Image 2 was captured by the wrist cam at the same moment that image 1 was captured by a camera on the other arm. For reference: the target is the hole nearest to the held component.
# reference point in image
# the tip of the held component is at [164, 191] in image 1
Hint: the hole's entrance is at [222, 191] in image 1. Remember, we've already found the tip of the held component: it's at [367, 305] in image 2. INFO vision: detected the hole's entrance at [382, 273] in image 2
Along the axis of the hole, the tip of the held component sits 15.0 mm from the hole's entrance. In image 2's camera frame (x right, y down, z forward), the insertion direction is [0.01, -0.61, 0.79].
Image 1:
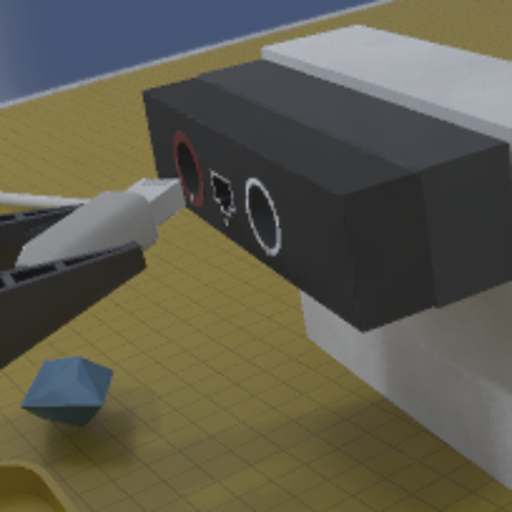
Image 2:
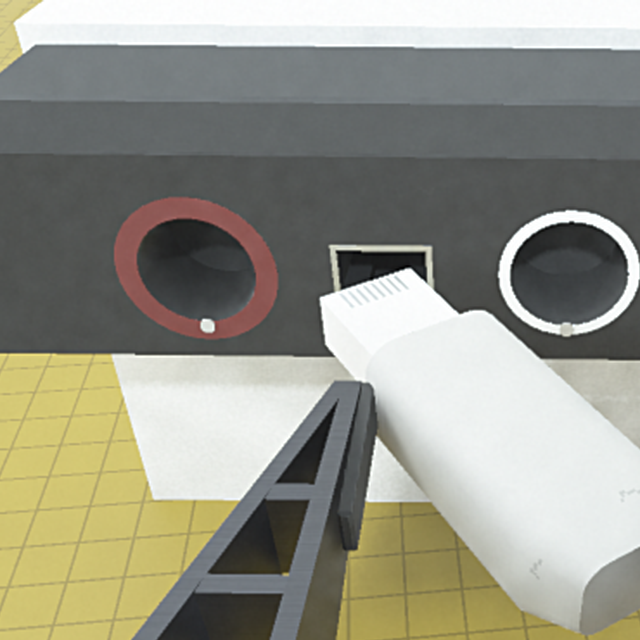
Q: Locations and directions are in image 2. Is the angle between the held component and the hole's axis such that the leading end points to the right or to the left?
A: left

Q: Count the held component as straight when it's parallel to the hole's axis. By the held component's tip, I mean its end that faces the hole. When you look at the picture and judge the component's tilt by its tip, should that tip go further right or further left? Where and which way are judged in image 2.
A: The tip should go further right.

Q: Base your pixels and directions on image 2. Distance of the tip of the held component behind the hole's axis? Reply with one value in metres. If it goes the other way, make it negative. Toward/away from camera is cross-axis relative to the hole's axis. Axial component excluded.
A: -0.0041
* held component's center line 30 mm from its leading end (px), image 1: [90, 245]
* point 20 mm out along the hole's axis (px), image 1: [148, 212]
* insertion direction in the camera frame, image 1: [0.85, -0.24, 0.48]
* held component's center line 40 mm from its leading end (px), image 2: [566, 514]
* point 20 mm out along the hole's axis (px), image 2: [363, 358]
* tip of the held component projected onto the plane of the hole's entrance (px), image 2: [381, 245]
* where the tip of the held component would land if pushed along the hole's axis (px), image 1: [219, 175]
